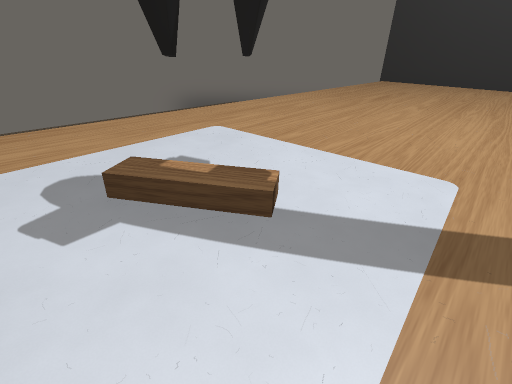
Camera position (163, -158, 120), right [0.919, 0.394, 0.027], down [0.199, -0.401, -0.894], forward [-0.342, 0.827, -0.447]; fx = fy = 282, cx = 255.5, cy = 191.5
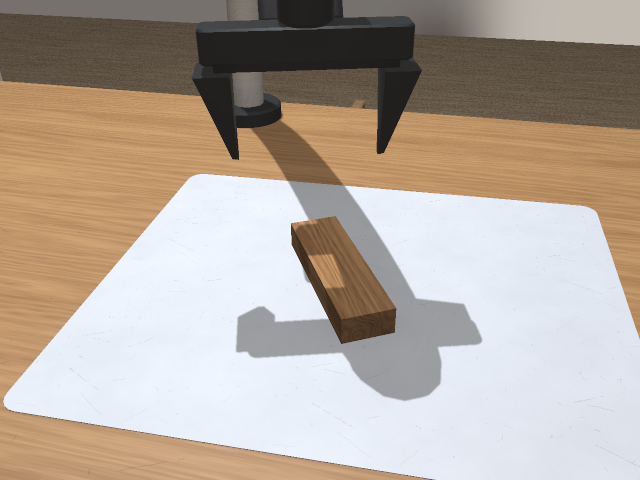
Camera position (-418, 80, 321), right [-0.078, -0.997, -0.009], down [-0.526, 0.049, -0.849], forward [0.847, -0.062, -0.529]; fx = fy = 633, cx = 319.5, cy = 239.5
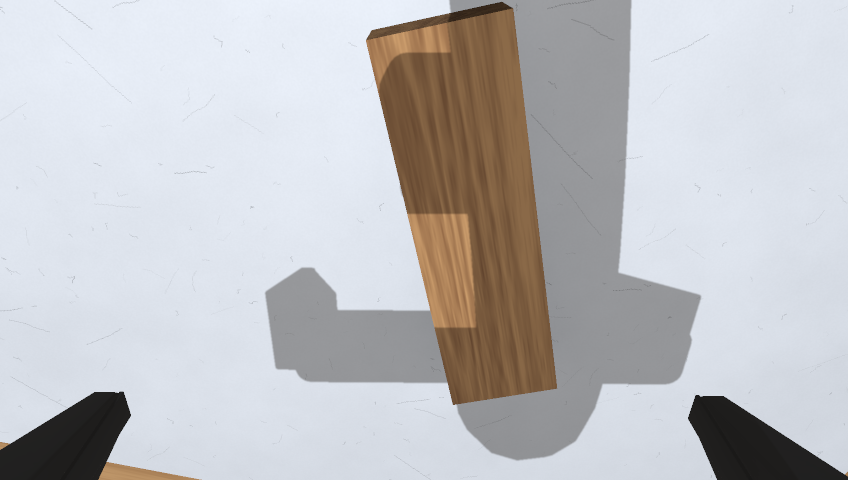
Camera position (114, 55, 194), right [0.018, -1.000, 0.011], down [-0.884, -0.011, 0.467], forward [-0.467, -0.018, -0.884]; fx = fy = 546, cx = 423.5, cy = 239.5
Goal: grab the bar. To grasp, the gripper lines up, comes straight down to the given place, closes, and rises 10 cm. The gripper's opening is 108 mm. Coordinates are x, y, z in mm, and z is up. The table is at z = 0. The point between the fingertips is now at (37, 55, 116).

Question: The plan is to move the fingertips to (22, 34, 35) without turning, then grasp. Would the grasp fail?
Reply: Yes.

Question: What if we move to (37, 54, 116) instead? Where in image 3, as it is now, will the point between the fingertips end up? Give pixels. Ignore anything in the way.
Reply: (417, 404)

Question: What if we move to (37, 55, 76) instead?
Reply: (413, 292)
